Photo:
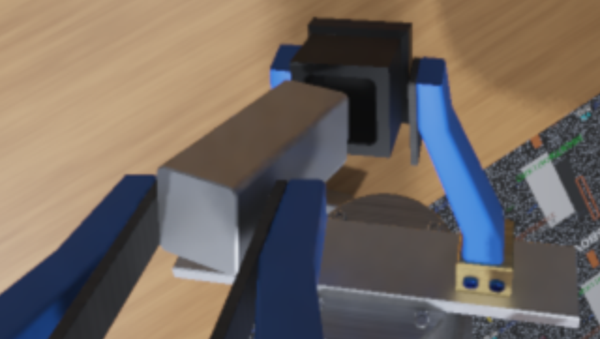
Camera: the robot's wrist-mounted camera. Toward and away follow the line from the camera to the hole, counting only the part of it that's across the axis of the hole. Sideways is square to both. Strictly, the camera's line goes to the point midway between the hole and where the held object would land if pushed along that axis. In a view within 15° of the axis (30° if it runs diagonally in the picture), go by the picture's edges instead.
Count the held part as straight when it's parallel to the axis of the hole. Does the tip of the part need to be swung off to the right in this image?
No.
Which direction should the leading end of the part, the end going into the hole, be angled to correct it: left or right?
left
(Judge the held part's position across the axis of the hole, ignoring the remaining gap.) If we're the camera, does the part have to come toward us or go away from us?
away from us
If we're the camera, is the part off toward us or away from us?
toward us
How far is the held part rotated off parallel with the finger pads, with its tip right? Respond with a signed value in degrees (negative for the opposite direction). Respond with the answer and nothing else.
19
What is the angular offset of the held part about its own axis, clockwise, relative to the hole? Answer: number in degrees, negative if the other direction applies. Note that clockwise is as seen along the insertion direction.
2
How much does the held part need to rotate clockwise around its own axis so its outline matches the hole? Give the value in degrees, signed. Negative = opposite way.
-2
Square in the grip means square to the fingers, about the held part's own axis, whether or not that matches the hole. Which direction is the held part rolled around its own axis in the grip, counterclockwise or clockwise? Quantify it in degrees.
clockwise, 3°
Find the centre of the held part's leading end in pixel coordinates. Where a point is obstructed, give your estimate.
x=314, y=120
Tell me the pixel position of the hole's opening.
x=340, y=110
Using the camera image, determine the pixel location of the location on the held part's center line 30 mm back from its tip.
x=221, y=199
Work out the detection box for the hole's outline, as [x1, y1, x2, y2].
[303, 75, 376, 144]
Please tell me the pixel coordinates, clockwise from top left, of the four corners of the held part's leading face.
x=282, y=77, x=349, y=93, x=347, y=163, x=282, y=145
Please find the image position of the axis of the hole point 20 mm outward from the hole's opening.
x=312, y=162
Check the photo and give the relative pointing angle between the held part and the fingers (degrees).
20°
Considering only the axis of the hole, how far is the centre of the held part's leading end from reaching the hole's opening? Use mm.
10.7 mm
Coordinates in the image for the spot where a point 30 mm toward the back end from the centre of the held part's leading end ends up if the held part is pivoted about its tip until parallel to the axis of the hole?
x=260, y=215
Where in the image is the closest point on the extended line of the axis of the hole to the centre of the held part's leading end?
x=326, y=136
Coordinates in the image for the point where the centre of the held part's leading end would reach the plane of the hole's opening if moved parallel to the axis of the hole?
x=329, y=95
